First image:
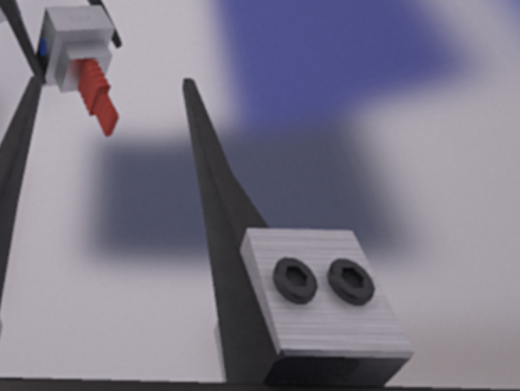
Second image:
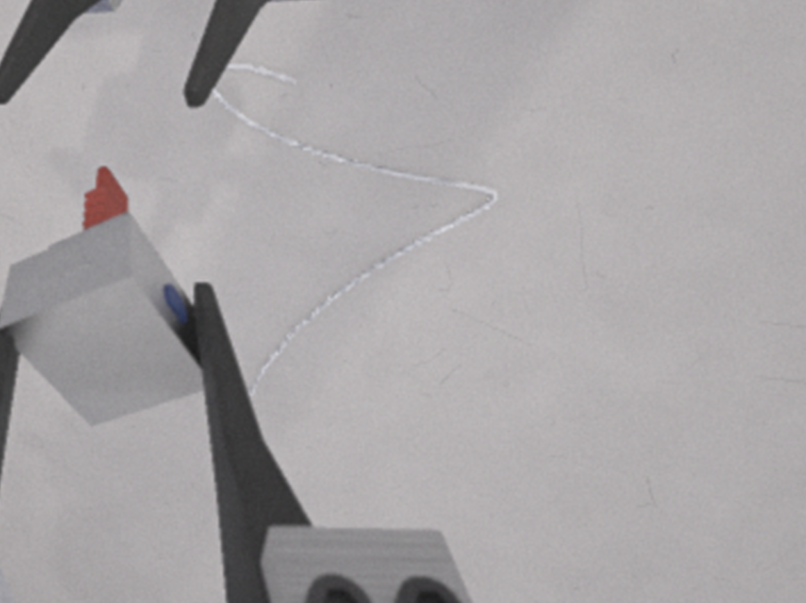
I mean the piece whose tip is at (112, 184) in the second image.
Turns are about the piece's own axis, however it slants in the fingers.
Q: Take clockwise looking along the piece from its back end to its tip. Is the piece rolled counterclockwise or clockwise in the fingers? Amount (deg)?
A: counterclockwise, 30 degrees
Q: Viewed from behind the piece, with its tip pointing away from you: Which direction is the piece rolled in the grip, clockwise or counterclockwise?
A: counterclockwise
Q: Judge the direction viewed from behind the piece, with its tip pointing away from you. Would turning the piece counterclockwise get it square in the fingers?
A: no
